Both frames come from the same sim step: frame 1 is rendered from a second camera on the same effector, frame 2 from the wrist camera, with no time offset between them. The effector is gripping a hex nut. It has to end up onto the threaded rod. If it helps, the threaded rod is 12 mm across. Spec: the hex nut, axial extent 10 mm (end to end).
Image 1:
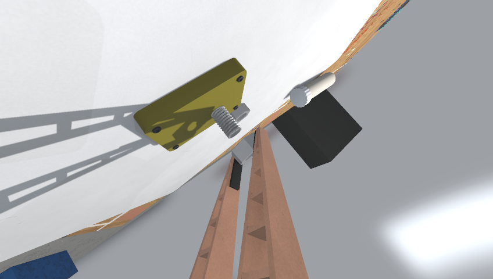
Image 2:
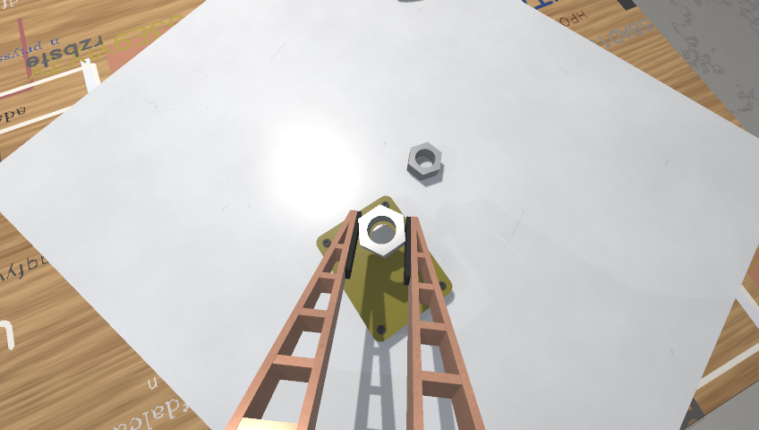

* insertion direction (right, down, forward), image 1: [-0.62, -0.77, 0.14]
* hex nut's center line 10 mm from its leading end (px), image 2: (381, 229)
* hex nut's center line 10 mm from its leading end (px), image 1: (252, 154)
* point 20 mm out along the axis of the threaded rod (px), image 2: (383, 227)
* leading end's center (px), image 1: (242, 143)
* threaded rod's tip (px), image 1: (235, 133)
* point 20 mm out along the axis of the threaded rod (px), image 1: (253, 156)
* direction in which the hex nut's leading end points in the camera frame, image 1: [-0.67, -0.72, 0.19]
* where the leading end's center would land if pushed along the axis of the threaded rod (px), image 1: (234, 134)
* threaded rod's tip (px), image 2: (382, 235)
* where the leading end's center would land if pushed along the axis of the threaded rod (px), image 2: (382, 237)
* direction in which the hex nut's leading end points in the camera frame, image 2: [0.07, 0.26, 0.96]
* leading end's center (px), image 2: (383, 234)
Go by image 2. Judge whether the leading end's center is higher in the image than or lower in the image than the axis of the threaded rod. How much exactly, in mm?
lower, 0.7 mm
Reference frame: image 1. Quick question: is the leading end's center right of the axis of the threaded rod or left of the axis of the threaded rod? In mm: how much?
left, 0.4 mm
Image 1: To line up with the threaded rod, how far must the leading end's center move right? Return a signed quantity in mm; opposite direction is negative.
0.4
